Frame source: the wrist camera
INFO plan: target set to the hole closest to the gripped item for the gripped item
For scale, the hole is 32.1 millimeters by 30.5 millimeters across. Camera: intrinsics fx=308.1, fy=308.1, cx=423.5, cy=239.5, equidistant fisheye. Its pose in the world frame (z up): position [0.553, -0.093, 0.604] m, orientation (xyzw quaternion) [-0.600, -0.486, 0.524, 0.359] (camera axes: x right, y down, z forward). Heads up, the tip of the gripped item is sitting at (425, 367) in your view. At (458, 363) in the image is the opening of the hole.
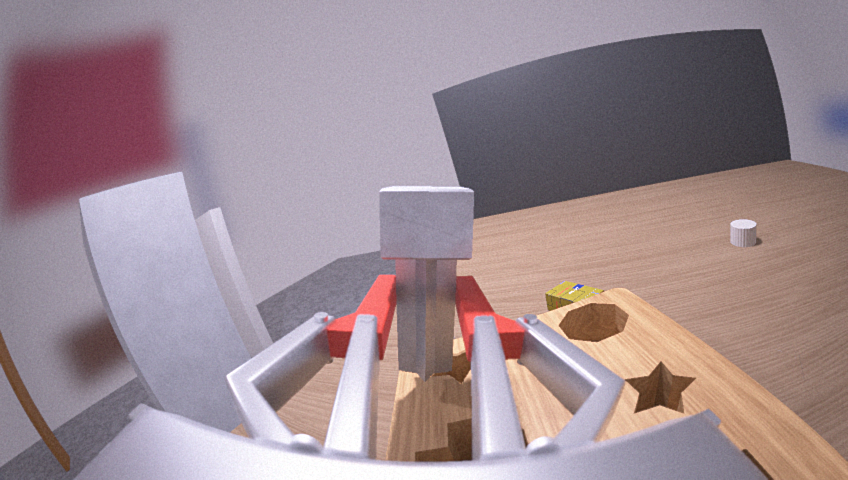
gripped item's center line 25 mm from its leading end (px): (425, 324)
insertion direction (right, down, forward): [0.28, 0.94, 0.19]
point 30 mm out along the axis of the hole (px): (444, 317)
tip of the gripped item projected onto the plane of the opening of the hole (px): (430, 381)
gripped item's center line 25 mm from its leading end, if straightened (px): (410, 326)
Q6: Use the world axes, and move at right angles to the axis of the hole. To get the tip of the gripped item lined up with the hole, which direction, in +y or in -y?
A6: +y
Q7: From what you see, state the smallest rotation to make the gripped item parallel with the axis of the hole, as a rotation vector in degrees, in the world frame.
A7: [17, 1, 0]
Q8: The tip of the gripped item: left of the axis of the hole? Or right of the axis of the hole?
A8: left
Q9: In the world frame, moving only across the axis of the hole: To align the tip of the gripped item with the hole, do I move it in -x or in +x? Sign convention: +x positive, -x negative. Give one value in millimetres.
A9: -10
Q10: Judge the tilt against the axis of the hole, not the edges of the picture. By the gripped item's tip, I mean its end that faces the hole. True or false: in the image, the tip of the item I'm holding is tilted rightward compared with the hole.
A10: False
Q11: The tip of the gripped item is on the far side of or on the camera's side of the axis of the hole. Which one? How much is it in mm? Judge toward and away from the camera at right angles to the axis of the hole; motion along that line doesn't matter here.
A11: 8 mm to the camera's side
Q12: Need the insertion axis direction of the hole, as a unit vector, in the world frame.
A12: [0.00, 0.00, -1.00]
